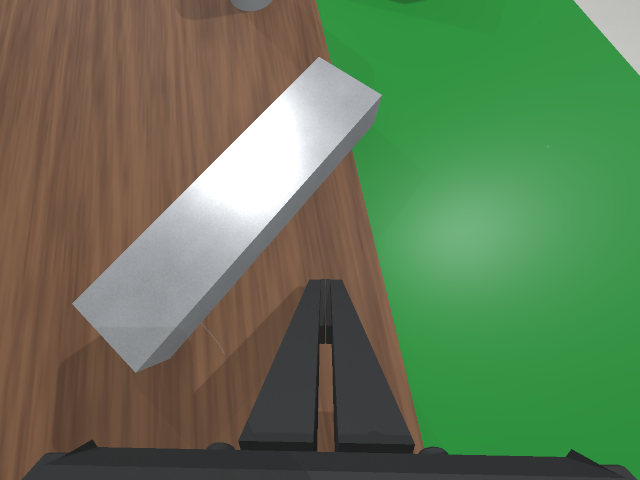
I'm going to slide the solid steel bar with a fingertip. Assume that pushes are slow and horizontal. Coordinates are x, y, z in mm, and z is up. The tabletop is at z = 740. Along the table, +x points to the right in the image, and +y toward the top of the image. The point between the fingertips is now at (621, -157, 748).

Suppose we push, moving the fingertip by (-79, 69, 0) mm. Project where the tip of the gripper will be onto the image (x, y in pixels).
(190, 166)

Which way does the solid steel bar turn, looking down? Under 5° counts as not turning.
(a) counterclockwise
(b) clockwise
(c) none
b
